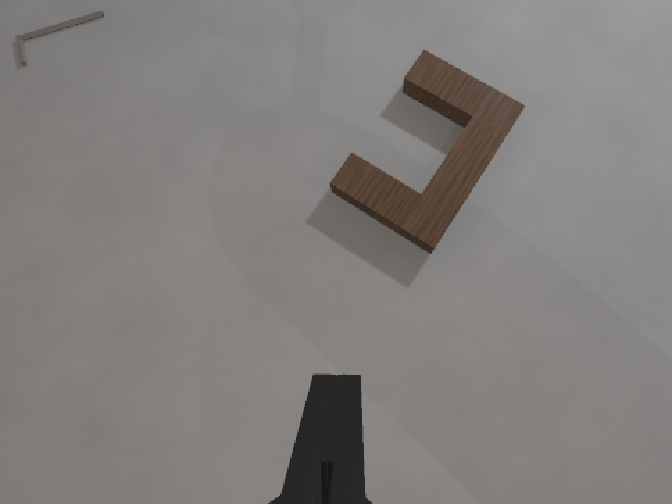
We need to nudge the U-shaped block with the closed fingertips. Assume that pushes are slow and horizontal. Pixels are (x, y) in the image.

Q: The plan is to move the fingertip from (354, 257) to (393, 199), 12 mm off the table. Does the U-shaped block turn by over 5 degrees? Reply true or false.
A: false
